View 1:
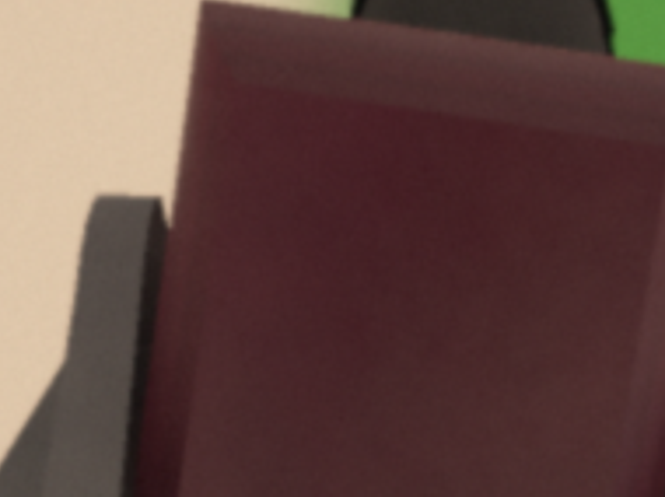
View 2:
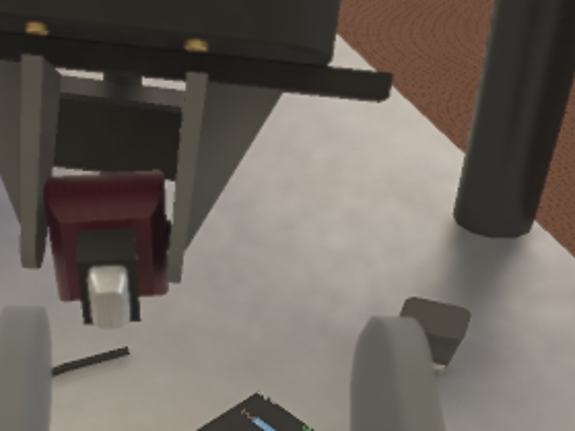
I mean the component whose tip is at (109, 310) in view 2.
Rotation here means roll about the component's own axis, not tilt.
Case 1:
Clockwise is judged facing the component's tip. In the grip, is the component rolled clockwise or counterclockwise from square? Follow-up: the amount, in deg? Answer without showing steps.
Counterclockwise, 7°
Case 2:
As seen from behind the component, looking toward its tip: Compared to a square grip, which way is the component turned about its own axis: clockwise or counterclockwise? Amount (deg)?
Clockwise, 7°
